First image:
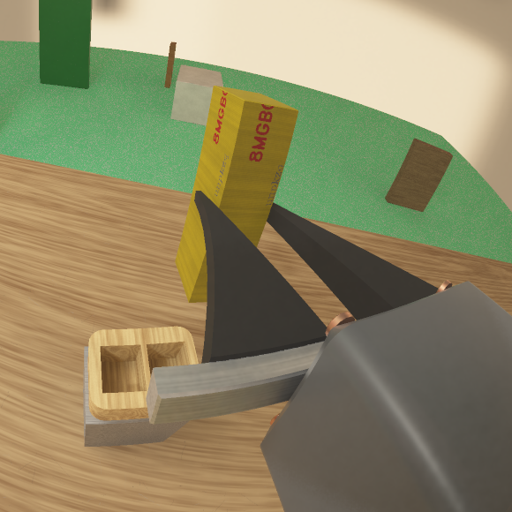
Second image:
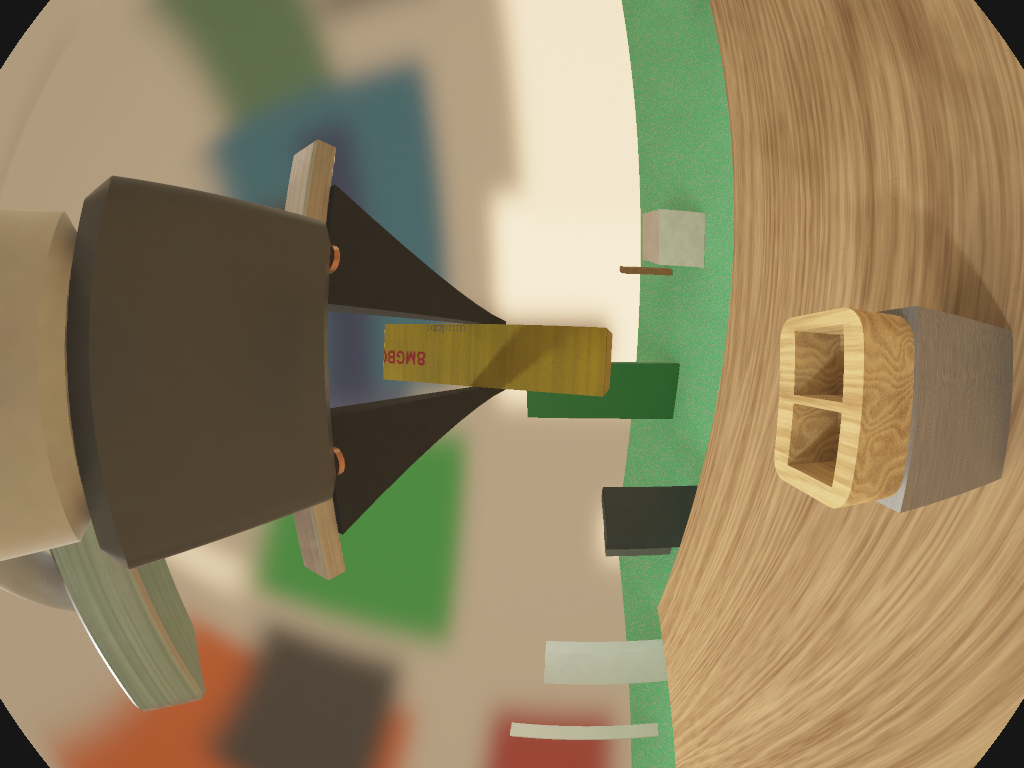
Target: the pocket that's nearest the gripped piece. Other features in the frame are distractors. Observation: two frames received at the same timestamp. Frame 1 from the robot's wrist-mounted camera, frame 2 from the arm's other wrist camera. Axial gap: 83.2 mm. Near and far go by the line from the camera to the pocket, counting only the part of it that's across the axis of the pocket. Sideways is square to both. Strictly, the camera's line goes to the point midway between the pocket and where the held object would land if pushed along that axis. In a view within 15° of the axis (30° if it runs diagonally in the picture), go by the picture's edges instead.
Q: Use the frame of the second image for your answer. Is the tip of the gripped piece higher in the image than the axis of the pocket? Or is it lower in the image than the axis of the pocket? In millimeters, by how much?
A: Lower, 1.4 mm

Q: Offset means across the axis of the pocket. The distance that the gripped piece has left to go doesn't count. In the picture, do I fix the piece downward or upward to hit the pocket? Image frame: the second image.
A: Fix it upward in the picture.

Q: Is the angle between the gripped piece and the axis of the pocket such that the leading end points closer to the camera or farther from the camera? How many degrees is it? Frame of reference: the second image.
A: Closer, 10°

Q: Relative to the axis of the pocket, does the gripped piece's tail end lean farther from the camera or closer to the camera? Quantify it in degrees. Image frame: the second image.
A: Farther, 10°

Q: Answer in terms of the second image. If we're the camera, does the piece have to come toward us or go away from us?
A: toward us

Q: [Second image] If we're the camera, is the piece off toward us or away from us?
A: away from us
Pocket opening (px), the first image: [169, 364]
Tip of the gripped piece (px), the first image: [203, 281]
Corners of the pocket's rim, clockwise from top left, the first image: [146, 344], [185, 341], [194, 385], [152, 390]
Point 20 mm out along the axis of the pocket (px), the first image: [177, 352]
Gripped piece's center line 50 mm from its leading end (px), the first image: [234, 180]
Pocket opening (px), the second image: [817, 363]
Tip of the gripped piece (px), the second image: [608, 361]
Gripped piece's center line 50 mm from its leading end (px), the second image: [474, 354]
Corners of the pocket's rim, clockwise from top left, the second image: [794, 330], [843, 324], [842, 402], [793, 394]
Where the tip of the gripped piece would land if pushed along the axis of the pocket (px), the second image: [809, 366]
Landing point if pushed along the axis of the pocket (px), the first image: [166, 357]

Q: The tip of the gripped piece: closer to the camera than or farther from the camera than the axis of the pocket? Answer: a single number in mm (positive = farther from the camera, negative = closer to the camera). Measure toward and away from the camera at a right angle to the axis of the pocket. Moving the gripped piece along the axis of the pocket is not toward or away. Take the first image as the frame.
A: 3.7

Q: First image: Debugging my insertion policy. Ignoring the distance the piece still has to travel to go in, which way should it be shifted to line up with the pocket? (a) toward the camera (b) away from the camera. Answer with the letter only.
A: a

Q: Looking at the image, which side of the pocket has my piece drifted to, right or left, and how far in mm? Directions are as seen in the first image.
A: Left, 4.2 mm

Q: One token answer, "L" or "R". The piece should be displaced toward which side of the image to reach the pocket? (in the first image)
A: R
